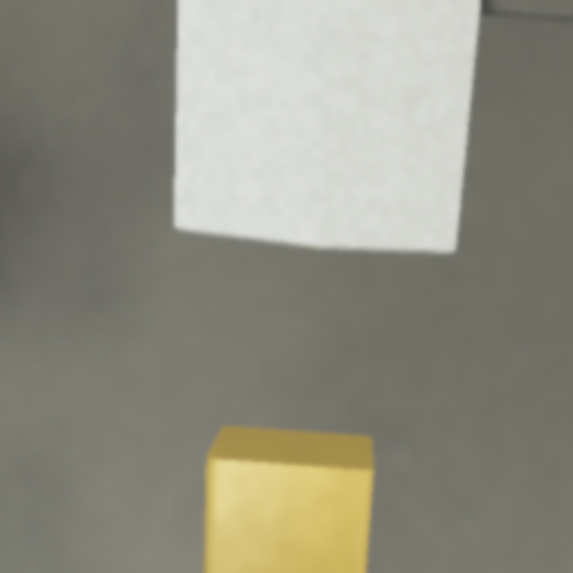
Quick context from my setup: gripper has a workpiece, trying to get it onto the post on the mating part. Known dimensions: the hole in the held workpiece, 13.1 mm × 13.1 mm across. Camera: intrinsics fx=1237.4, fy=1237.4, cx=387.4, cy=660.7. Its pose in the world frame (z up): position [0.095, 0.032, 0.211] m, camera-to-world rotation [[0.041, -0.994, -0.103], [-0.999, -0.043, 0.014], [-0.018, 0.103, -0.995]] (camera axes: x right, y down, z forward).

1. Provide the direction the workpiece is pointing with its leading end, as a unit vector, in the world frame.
[-0.96, 0.05, -0.29]
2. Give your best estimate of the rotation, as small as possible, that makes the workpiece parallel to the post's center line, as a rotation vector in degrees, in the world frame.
[0, 1, 0]
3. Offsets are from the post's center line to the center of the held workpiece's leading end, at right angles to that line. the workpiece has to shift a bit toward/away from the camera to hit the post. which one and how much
toward, 11.6 mm
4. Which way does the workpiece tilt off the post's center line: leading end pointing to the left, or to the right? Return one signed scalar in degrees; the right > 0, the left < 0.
0
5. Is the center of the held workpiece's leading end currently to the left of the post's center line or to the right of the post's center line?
Right
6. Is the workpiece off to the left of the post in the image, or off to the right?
It's off to the right.
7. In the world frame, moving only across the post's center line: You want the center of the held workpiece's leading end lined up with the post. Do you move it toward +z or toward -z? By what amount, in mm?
11.2 mm +z
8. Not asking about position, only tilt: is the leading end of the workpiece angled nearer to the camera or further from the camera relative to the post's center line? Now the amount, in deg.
1° further
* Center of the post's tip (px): [293, 446]
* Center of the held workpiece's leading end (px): [315, 236]
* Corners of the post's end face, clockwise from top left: [222, 425], [372, 436], [373, 471], [205, 458]
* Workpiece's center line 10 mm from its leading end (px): [323, 107]
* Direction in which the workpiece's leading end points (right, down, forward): [-0.08, 0.92, 0.38]
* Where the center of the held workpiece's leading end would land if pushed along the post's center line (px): [306, 419]
